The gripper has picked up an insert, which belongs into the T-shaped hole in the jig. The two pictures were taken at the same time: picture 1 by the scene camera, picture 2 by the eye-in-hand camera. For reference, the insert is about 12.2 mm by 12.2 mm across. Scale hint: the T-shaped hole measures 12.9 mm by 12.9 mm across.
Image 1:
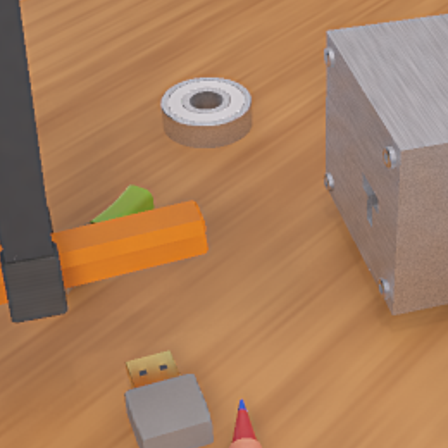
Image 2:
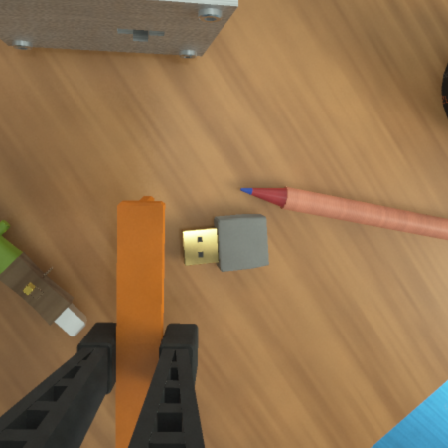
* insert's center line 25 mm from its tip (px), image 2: (143,287)
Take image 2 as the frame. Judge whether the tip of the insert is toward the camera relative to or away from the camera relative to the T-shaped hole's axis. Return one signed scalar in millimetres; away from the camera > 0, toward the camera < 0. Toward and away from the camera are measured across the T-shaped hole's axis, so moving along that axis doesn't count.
-3
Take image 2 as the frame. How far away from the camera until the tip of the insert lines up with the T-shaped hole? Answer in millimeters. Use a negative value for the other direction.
3
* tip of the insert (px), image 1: (204,229)
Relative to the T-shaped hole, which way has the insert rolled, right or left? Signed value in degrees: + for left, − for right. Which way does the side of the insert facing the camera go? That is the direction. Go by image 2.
11.7
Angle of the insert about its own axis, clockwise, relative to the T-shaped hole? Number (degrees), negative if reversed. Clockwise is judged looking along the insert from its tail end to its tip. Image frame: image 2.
-11.7
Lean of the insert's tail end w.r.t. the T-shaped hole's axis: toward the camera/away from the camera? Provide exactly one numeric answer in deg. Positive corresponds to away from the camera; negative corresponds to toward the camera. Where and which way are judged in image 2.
3.9
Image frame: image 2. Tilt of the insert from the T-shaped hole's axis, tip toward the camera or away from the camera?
toward
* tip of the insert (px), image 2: (144,199)
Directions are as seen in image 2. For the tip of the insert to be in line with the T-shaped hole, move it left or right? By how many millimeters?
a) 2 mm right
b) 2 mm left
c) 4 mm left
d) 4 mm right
b
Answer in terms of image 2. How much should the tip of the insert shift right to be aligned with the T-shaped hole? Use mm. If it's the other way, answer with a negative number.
-2
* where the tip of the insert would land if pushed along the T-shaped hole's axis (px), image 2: (146,33)
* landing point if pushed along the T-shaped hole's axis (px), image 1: (372,198)
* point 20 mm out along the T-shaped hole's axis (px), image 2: (139,105)
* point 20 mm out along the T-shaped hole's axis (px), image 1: (299,217)
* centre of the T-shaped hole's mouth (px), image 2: (140,35)
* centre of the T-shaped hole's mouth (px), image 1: (369,204)
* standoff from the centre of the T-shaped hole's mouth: 46 mm
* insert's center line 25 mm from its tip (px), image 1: (108,252)
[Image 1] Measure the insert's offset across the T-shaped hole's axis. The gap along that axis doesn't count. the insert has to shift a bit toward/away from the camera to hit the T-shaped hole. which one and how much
away, 3 mm
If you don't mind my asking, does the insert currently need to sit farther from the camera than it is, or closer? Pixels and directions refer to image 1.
farther
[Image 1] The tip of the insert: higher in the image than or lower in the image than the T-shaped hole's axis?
higher
